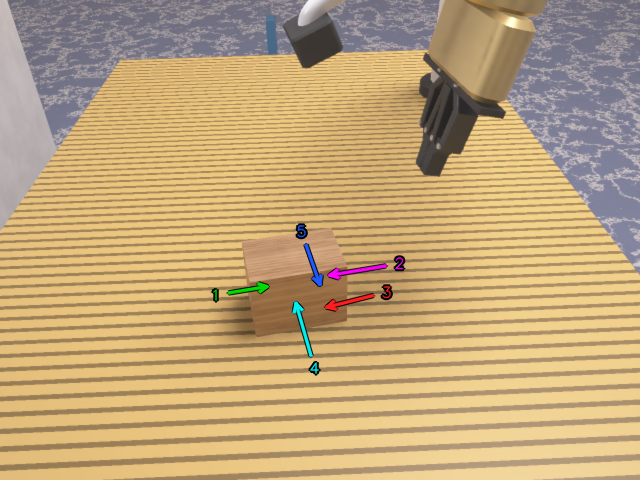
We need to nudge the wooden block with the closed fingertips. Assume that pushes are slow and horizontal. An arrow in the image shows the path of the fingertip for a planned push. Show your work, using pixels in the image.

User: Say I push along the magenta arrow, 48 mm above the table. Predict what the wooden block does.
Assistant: Center of mass: (294, 281)
Path: (385, 266) to (330, 275)
Looking along the push, its line passes 18 mm left of the center of mass.
Pushing on the left turns it clockwise.
Answer: It slides, and turns clockwise by about 5° (seen from above).
